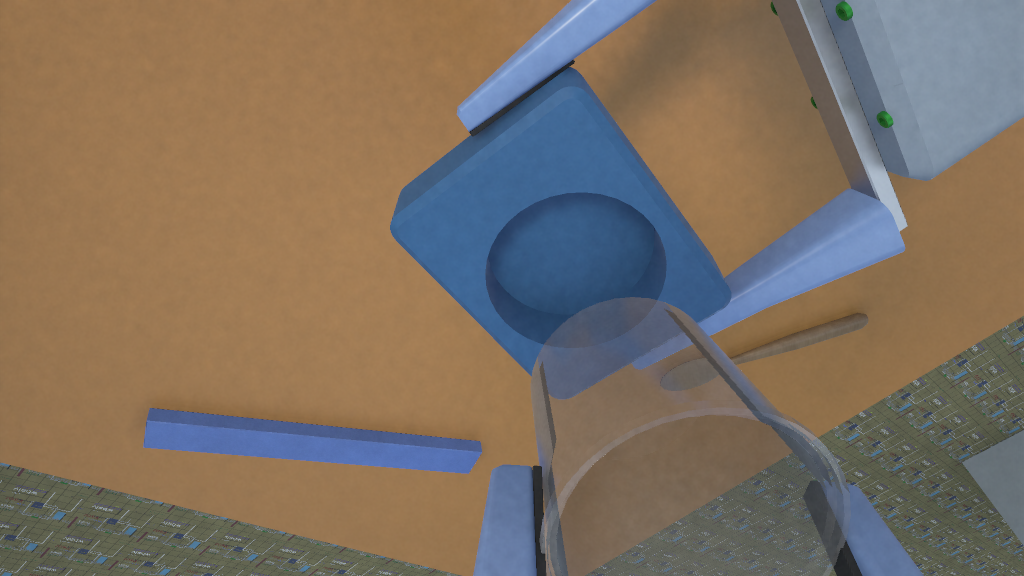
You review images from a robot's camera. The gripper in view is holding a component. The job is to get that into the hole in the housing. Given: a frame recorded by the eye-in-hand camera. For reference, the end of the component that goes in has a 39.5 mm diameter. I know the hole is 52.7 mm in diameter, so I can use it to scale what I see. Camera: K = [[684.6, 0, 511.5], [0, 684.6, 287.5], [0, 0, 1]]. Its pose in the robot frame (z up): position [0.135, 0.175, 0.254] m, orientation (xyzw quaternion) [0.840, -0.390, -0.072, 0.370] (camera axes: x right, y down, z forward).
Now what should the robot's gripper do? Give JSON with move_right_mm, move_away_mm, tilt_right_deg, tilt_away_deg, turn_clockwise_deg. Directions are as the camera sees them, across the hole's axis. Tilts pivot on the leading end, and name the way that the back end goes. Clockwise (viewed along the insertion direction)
{"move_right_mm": -6.2, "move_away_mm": 8.0, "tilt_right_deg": -6, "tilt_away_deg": 8, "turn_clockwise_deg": 0}
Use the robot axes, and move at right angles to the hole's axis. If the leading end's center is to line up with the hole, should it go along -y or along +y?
-y
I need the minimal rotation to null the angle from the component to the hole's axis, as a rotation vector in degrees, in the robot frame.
[3, -10, 2]
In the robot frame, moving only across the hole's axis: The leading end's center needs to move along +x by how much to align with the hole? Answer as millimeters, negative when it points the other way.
-9.6
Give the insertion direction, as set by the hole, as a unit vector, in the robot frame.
[-0.04, -0.25, -0.97]
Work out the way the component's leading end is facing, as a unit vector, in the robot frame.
[-0.21, -0.30, -0.93]
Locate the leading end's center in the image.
(623, 383)
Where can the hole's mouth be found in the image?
(575, 275)
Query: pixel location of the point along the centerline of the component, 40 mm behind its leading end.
(683, 513)
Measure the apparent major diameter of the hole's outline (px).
181 px
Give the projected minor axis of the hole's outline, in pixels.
154 px
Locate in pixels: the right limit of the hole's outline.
(666, 257)
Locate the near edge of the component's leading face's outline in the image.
(606, 300)
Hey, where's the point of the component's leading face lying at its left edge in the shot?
(532, 405)
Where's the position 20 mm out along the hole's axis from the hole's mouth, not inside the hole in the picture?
(582, 314)
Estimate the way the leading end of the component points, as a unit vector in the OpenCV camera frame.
[-0.09, -0.38, 0.92]
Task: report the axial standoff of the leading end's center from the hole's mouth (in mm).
59.3 mm
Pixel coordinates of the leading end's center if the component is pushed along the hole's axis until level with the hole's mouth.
(592, 247)
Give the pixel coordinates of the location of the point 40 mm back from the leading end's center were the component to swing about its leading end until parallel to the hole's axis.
(660, 544)
